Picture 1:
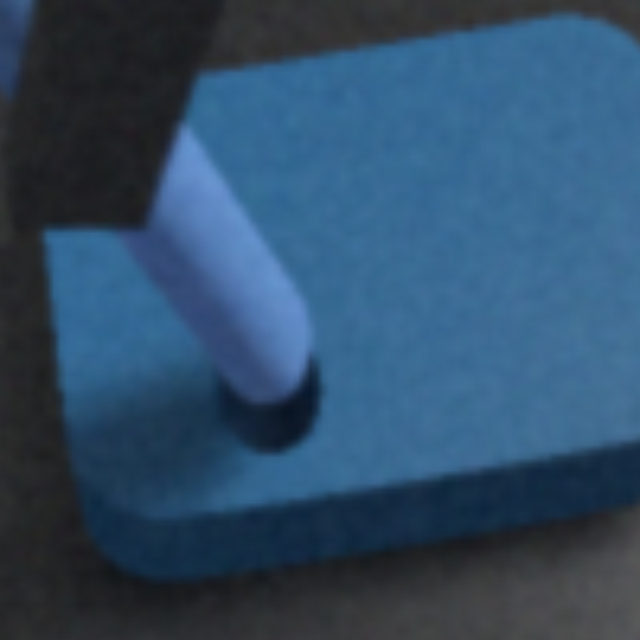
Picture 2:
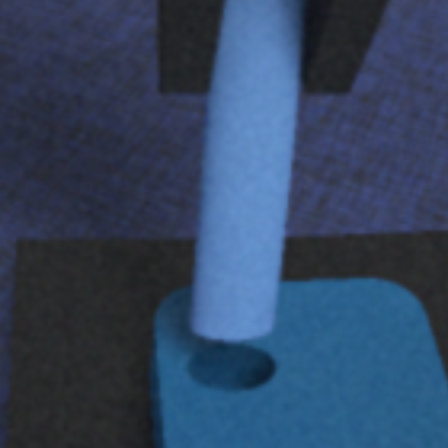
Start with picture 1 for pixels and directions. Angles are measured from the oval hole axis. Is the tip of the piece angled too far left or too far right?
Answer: Too far right
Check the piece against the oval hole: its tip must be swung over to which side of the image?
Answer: Left
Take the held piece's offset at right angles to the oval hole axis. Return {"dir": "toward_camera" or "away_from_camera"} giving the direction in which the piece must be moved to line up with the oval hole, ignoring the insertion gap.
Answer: {"dir": "away_from_camera"}
